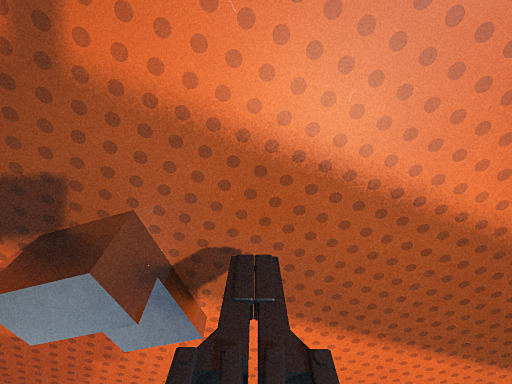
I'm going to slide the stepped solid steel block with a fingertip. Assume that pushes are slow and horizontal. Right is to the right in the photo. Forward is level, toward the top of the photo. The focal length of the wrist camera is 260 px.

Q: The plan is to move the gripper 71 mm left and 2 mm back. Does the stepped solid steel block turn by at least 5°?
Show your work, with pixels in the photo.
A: The push goes from (254, 264) to (110, 267).
In the photo, it goes mostly left.
The center of mass is at (110, 290). Projected to the push's height, it's at (106, 296).
The push's line passes above the center of mass.
Pushing left, above the center of mass, turns it counterclockwise.
Answer: Yes.
